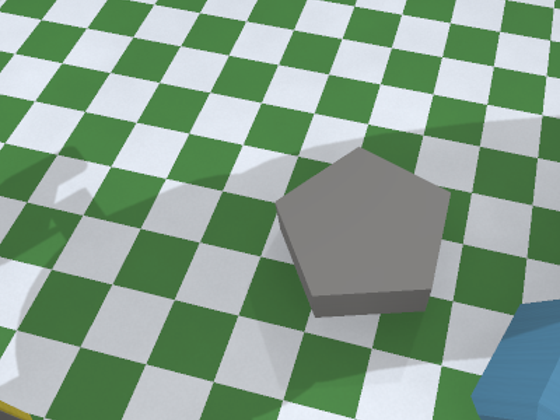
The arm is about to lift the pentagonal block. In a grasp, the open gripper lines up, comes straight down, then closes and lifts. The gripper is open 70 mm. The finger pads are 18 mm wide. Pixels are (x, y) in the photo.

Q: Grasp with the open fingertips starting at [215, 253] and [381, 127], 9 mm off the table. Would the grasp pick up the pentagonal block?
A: Yes
